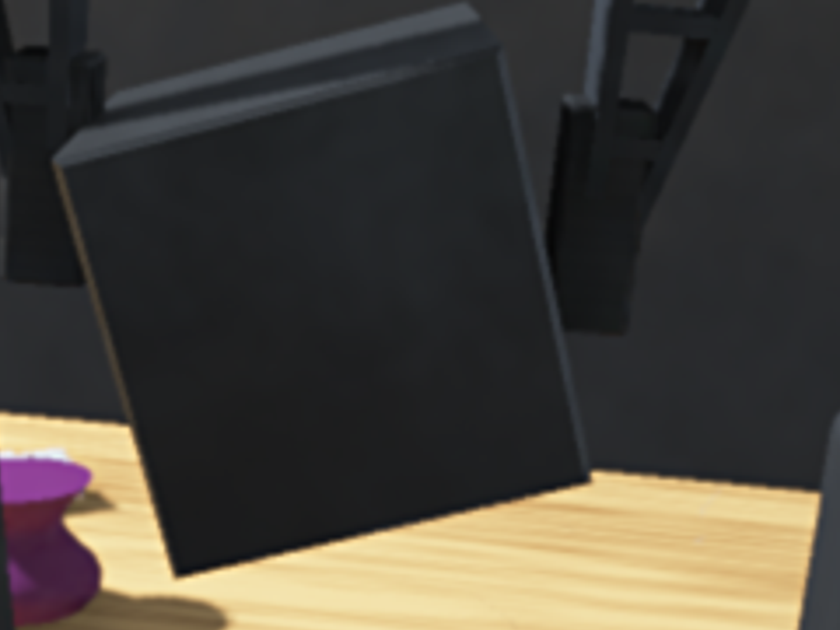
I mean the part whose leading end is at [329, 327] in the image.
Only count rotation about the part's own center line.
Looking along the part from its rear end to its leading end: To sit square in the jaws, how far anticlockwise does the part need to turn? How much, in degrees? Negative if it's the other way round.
19
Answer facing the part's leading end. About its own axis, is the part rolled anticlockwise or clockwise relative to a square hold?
Anticlockwise
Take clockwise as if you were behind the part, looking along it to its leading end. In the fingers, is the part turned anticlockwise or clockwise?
Clockwise
